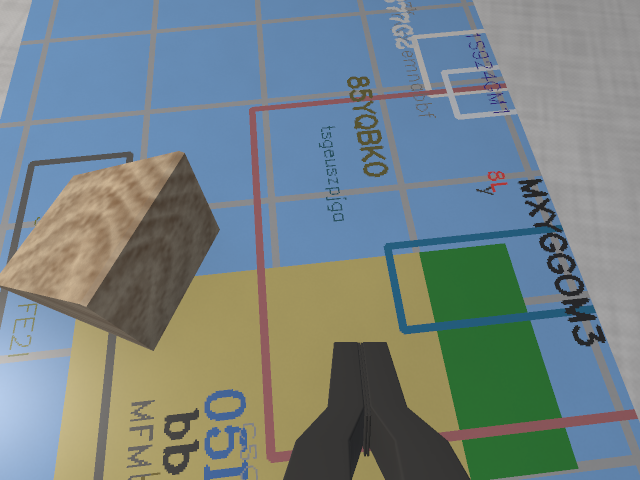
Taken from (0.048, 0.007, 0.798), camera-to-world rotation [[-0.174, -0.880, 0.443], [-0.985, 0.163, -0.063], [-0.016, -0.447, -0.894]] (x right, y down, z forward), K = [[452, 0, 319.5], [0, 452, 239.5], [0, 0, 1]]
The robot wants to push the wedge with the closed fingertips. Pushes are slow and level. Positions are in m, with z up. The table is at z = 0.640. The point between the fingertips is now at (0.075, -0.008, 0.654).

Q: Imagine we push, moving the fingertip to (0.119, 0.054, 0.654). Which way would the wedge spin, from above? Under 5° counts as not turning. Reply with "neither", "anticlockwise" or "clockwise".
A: neither

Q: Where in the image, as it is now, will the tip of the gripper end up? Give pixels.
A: (159, 267)

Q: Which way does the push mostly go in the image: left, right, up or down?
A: left
